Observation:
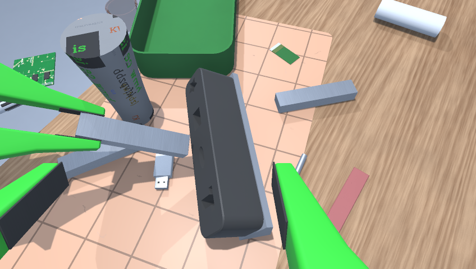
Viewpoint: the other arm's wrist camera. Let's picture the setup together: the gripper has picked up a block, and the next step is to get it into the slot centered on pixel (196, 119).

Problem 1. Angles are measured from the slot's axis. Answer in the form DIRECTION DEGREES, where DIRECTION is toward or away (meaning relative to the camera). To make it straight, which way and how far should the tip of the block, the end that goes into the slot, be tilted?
away 6

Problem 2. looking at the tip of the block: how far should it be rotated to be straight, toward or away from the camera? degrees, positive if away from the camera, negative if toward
+6°

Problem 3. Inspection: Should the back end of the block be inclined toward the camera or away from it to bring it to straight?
The back end should be inclined 6° toward the camera.

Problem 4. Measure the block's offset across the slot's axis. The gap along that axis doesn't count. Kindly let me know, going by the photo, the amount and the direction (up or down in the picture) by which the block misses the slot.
Down, 27 mm

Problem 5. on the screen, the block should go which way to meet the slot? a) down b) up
b

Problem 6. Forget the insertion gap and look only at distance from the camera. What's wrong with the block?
Too close to the camera.

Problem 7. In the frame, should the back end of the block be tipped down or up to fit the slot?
down

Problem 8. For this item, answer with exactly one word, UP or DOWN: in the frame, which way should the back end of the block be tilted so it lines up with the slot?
DOWN
